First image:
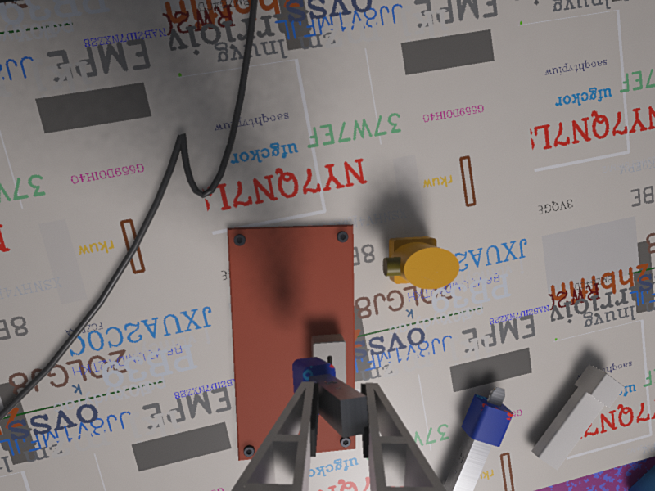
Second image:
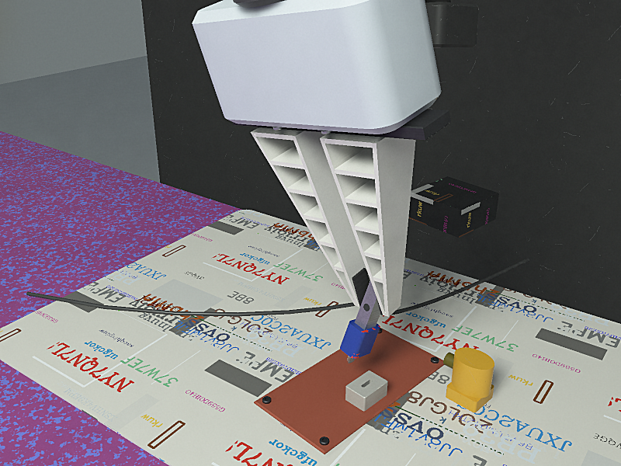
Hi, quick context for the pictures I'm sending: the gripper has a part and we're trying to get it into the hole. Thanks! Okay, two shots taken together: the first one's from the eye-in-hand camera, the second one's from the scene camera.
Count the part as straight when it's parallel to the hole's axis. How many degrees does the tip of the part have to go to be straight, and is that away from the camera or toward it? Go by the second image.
4°, away from the camera
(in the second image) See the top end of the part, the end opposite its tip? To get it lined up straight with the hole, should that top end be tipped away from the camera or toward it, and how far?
Toward the camera, 4 degrees.
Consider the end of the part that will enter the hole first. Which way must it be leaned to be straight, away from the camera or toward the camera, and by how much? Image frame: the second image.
Away from the camera, 4°
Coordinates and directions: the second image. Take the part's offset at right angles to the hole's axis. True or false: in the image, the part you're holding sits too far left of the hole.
True
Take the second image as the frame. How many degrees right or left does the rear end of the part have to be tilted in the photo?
16° left.
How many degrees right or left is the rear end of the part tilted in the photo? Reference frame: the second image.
16° right.
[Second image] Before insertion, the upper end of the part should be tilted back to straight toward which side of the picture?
Left
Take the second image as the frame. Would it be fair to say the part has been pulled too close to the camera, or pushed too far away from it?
pushed
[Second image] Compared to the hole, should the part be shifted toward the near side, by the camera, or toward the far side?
Toward the near side, 8.0 mm.
